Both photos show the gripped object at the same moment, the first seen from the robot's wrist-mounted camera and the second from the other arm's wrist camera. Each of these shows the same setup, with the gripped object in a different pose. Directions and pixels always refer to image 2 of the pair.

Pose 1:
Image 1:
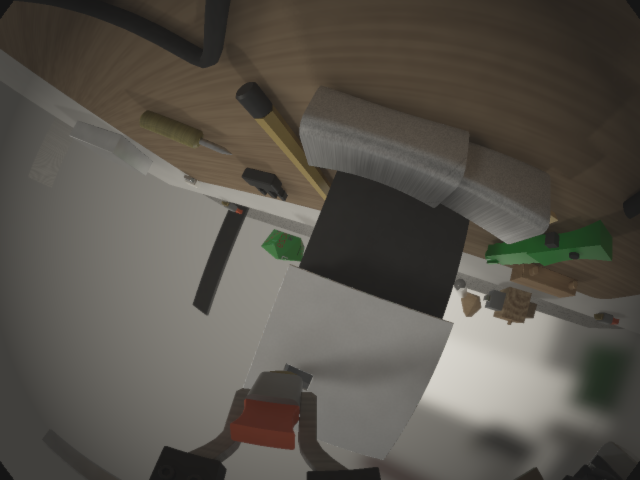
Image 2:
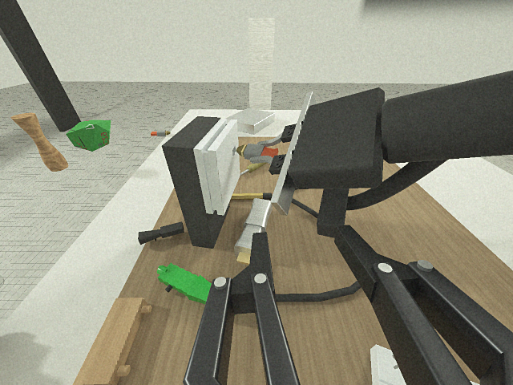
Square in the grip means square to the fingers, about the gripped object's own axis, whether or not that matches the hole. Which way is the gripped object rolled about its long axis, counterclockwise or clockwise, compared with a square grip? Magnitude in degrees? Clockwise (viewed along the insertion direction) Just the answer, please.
Clockwise, 4.7°
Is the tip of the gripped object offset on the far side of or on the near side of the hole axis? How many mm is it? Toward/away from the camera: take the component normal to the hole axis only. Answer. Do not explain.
Far side, 4 mm
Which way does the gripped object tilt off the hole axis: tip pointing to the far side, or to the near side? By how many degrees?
Far side, 10.5°

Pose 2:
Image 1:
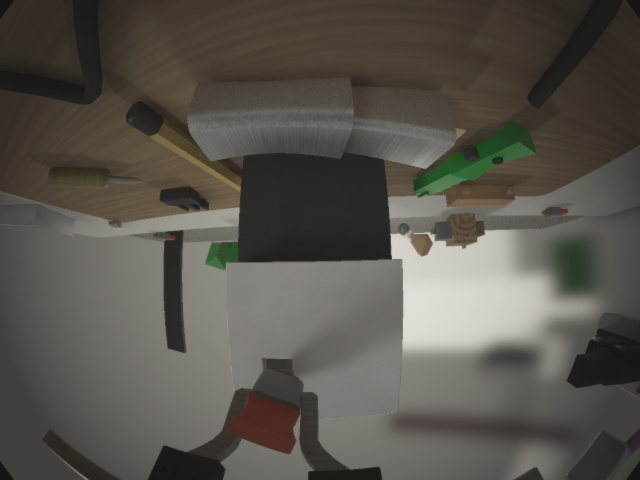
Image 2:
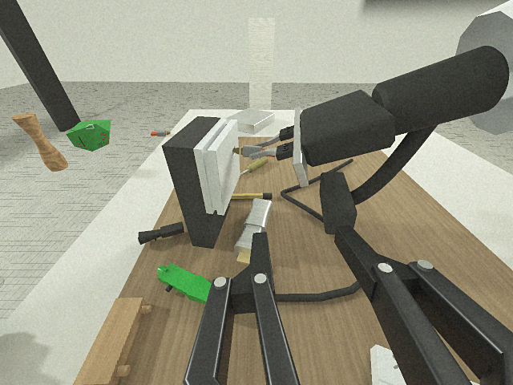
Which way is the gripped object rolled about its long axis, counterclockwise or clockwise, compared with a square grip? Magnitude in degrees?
Clockwise, 20.2°
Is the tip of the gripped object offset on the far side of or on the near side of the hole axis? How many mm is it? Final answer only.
Near side, 4 mm
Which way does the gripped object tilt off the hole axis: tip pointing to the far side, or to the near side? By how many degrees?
0.0°

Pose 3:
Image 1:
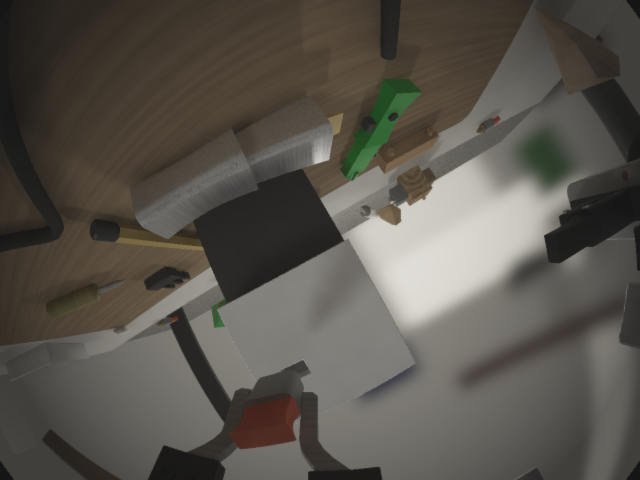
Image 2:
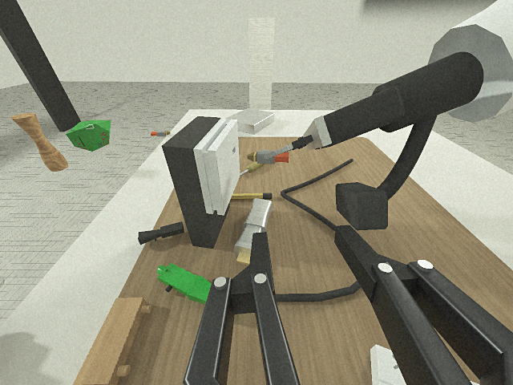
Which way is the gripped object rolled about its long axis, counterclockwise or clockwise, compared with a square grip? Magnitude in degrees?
Counterclockwise, 19.7°
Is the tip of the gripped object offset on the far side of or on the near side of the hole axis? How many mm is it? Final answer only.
Far side, 3 mm
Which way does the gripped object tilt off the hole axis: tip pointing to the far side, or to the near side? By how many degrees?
Far side, 1.1°
